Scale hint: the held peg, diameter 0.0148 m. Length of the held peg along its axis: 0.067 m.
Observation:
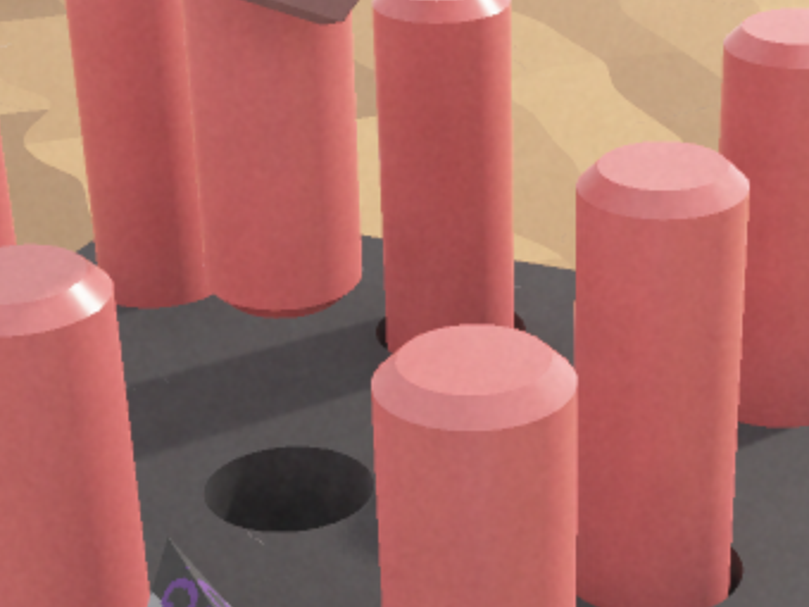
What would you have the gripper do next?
Tilt the held peg's tail end 2 deg away from the camera, pivoting on its tip. Shift the held peg 1.0 mm left and 3.5 mm away from the camera. Then slide it straight in.
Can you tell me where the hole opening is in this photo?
(289, 488)
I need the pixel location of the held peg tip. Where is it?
(284, 290)
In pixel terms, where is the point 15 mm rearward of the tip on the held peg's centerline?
(275, 142)
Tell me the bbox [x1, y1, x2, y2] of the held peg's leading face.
[226, 264, 343, 318]
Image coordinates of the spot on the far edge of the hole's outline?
(286, 446)
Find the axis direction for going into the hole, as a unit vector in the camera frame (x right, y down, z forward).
[0.02, 0.85, 0.53]
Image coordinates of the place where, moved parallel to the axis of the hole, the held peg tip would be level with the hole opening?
(300, 504)
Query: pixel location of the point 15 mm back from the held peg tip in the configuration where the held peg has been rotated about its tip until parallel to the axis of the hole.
(273, 140)
